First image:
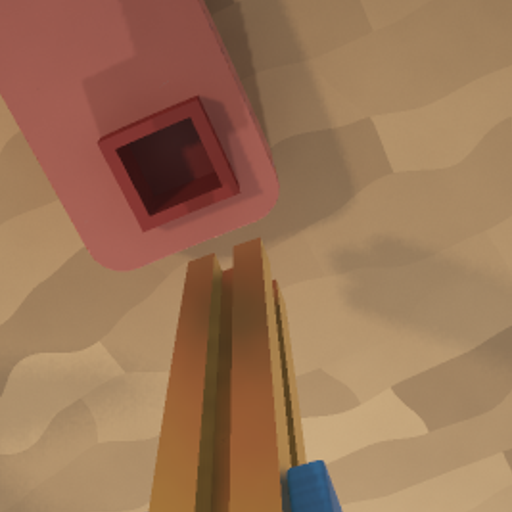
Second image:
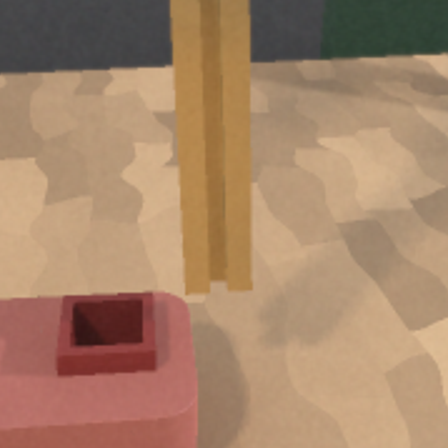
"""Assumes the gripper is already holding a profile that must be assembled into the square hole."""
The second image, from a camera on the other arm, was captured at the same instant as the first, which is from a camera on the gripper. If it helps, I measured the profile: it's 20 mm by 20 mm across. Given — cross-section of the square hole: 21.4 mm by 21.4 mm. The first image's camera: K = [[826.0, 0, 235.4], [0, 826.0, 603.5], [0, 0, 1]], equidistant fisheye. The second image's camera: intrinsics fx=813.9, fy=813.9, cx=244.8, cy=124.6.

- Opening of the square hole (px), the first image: x=169, y=167
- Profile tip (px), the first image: x=237, y=282
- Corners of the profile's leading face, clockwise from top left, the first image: x=188, y=261, x=260, y=237, x=285, y=303, x=215, y=326
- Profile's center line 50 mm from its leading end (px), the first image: x=237, y=361
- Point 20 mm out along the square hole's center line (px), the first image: x=165, y=187
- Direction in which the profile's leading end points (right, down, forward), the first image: [0.00, -0.67, 0.74]
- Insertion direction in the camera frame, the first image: [-0.02, -0.70, 0.71]
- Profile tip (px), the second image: x=216, y=273
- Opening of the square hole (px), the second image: x=107, y=322
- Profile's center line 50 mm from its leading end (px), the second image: x=212, y=126
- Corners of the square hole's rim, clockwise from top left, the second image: x=73, y=302, x=142, y=299, x=143, y=343, x=69, y=347
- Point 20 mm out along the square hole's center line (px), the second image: x=105, y=267
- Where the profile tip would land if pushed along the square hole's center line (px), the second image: x=215, y=306
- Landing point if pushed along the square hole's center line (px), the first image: x=236, y=265
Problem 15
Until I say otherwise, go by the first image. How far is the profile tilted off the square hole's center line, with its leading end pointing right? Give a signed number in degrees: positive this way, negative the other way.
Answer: +1
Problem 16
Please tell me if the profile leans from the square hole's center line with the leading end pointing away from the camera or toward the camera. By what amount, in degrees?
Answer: Away, 3°
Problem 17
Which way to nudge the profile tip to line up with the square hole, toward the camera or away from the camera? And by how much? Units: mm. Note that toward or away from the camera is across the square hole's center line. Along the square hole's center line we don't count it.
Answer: Toward, 28.0 mm
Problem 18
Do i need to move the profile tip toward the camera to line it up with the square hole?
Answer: Yes
